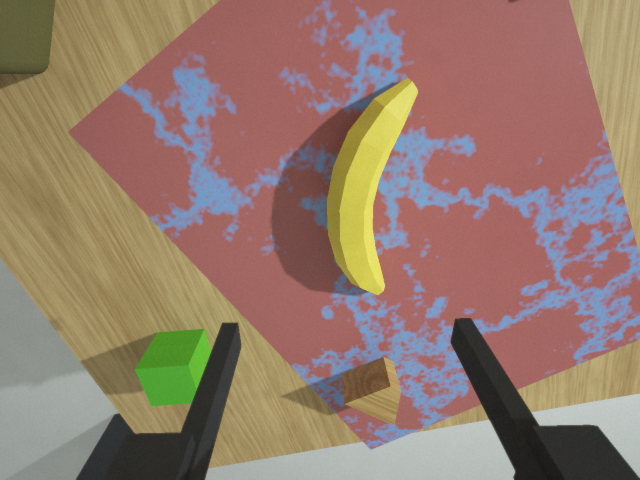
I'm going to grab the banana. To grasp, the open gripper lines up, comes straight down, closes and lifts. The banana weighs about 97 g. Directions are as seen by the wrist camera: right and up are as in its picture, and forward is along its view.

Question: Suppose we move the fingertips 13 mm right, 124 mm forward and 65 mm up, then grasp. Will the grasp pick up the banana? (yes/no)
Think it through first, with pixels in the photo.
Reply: Open fingertips: (296, 202) and (405, 200)
Their height above the table: 10 mm
Way in: clear.
The fingers overlap it by 20 mm from their tips.
Width at the pads: 34 mm
Once gripped, the pads press on it about 5° from head-on.
Weight: about 97 g
Center of mass: (360, 203), 8 mm horizontally from the middle of where it's gripped
The pads can hold that.
Answer: yes
